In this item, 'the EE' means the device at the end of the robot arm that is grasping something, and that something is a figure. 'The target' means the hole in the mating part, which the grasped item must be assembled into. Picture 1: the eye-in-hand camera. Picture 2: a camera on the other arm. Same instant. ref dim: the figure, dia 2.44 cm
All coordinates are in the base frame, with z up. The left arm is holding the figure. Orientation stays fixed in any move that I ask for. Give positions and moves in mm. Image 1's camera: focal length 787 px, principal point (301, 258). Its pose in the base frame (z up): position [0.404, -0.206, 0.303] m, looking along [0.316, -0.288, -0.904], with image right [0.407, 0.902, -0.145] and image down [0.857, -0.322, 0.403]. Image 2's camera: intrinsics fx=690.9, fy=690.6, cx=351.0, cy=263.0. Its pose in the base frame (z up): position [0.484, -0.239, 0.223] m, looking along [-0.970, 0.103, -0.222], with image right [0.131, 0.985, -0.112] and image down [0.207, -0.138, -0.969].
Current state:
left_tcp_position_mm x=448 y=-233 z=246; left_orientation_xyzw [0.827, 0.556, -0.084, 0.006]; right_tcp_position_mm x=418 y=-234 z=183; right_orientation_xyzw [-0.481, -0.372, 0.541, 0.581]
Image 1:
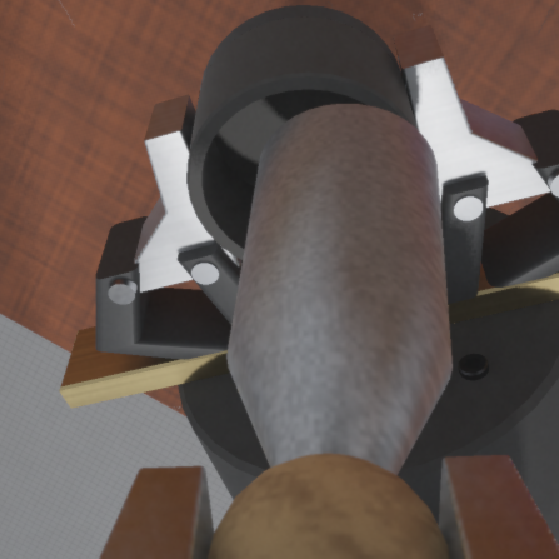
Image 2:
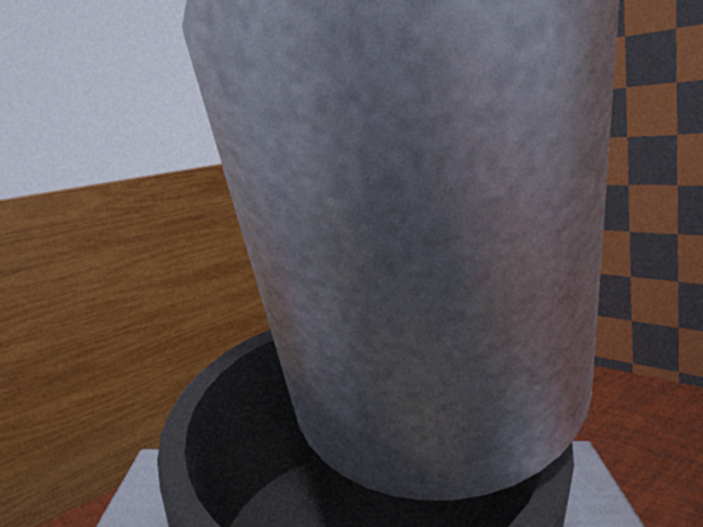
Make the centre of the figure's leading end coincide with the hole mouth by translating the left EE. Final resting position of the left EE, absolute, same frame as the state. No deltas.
x=448 y=-240 z=243

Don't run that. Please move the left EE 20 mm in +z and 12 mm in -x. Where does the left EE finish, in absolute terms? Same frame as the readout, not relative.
x=436 y=-233 z=266
